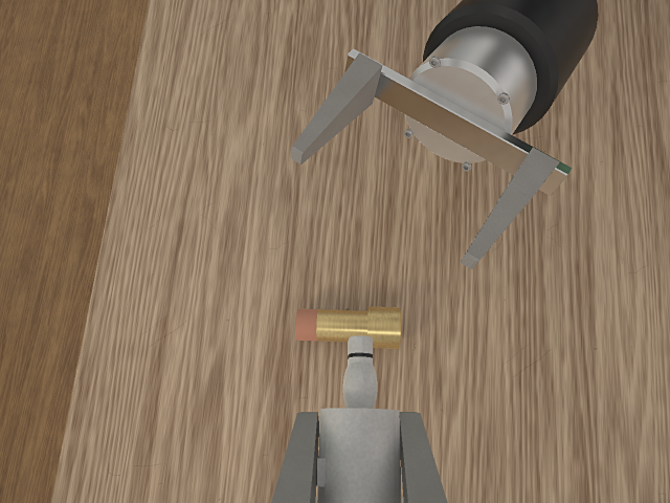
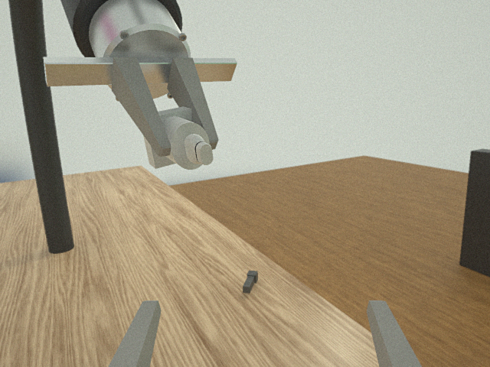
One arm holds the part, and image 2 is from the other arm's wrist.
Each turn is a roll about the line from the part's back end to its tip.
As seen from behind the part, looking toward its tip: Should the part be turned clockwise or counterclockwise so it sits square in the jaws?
counterclockwise

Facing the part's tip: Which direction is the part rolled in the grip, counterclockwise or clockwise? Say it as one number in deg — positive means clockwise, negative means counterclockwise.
-7.1

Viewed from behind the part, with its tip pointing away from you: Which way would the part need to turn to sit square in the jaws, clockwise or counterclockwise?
counterclockwise

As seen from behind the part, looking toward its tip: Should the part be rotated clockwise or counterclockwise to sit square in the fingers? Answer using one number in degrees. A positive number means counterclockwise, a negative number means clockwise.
7.1
